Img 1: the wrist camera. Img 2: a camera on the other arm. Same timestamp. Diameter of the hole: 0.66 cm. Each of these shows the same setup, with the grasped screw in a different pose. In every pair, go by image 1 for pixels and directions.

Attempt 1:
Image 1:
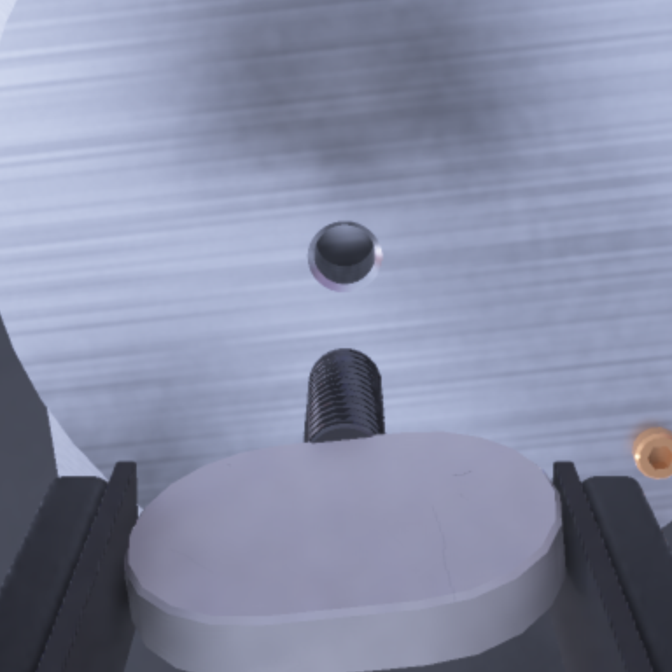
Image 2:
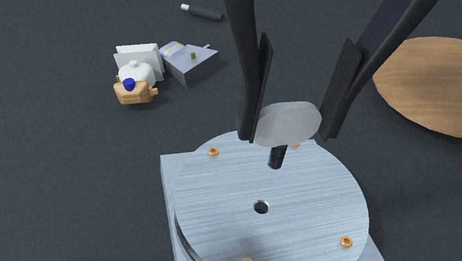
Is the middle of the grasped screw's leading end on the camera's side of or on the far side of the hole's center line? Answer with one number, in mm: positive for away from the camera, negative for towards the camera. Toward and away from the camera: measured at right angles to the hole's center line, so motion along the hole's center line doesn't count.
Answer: 0
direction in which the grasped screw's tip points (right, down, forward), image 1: [0.00, -0.16, 0.99]

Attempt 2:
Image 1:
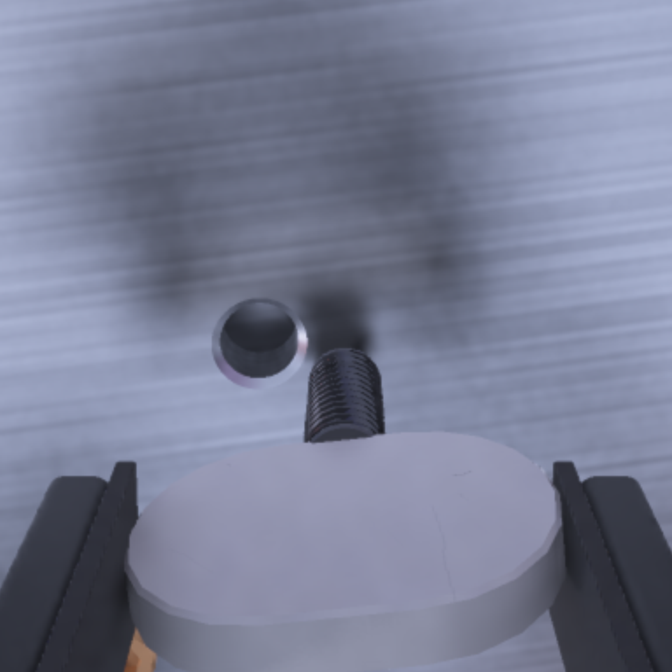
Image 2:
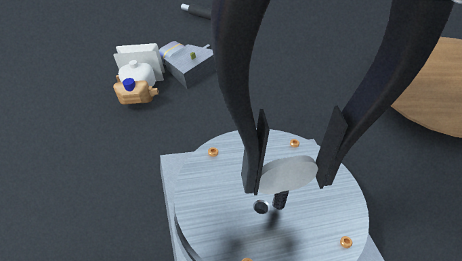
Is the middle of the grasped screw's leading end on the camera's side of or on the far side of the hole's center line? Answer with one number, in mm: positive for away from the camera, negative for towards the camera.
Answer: 2
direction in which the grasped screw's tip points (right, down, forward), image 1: [0.00, -0.16, 0.99]

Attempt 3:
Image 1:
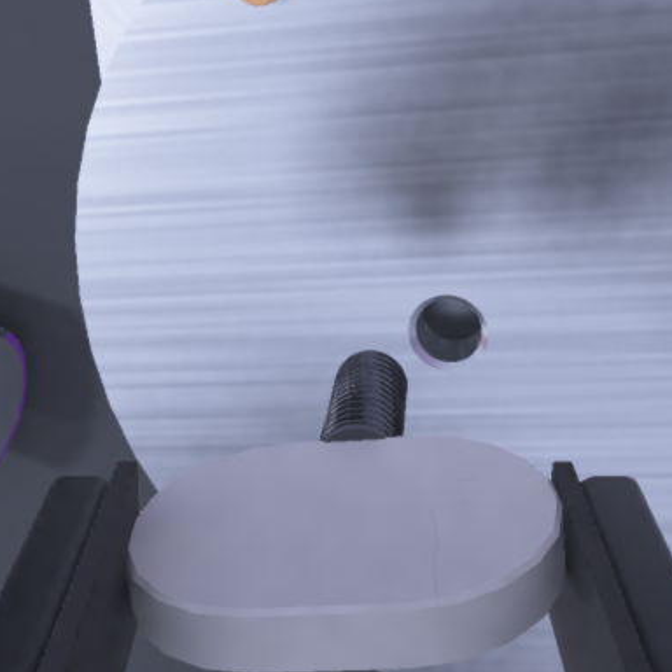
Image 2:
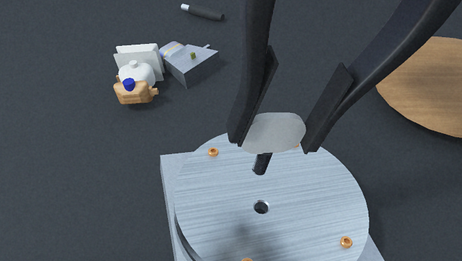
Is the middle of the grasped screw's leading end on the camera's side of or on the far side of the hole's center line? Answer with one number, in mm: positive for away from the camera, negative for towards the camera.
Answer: -3
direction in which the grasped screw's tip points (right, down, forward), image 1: [0.10, -0.15, 0.98]
